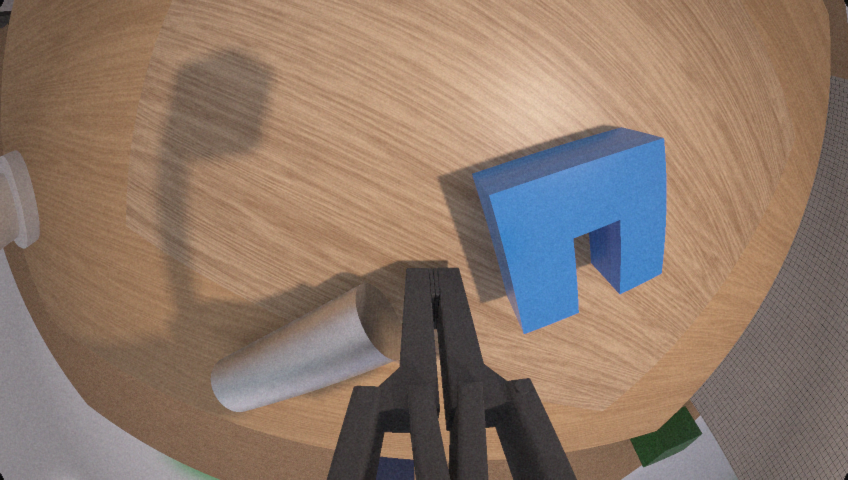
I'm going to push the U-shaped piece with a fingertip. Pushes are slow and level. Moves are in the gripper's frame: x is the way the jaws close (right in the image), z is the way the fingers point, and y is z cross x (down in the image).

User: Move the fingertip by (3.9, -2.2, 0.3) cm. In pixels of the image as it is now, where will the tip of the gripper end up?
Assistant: (527, 239)

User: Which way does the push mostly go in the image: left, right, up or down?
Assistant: right

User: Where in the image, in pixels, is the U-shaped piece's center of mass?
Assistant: (580, 221)

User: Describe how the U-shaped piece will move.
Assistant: It slides along with almost no turn.
